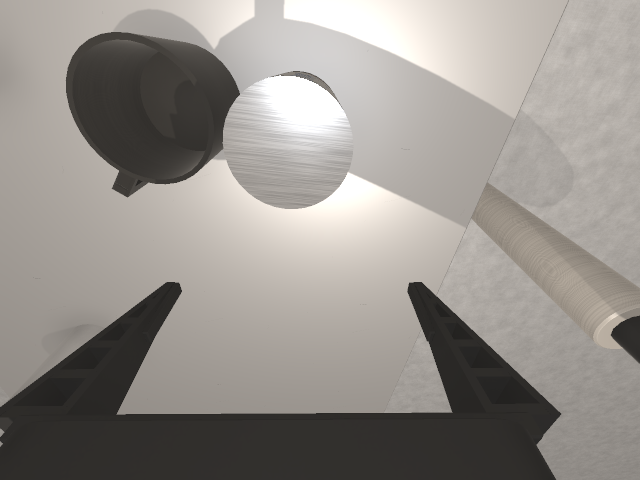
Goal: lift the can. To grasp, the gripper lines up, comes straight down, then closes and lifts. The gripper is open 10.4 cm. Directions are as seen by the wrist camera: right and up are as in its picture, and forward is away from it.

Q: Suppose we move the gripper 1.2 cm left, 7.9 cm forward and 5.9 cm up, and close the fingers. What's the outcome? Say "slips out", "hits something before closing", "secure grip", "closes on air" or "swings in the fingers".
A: slips out

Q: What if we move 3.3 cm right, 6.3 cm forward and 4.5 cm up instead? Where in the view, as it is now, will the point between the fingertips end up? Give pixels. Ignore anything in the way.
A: [351, 205]

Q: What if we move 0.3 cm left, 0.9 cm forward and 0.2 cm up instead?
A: [290, 279]

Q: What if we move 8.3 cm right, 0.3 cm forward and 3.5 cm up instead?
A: [472, 209]

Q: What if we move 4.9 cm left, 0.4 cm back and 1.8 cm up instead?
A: [184, 248]
